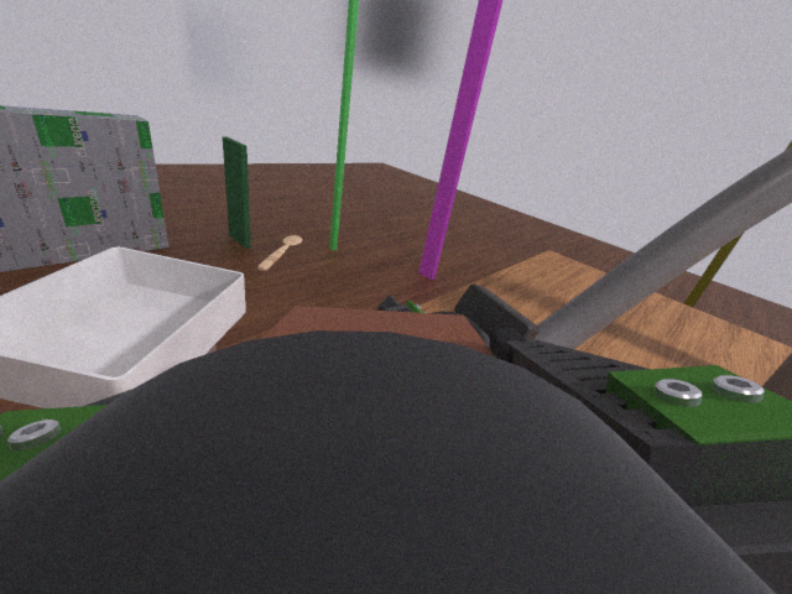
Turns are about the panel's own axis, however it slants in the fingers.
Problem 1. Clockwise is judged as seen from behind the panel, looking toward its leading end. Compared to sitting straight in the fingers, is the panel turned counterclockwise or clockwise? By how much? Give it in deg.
7° clockwise
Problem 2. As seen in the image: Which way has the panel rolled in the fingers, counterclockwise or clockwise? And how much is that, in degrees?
7° clockwise
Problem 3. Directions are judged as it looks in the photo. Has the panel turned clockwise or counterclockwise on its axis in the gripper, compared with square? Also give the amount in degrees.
7° clockwise
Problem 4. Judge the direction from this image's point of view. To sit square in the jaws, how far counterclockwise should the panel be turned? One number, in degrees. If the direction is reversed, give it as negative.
7
